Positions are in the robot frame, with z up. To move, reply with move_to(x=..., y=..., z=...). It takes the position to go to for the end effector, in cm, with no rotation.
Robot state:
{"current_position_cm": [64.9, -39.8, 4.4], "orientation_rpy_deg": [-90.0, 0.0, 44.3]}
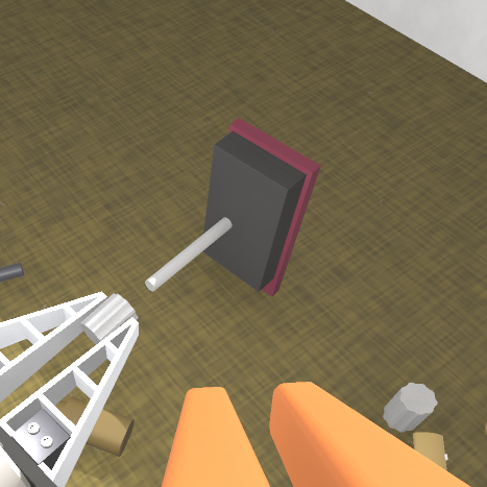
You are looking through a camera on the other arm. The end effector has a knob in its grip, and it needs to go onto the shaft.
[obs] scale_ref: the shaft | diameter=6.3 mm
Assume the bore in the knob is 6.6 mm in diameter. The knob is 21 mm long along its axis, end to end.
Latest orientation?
[-90.0, 0.0, 44.3]

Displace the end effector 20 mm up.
move_to(x=64.9, y=-39.8, z=6.4)
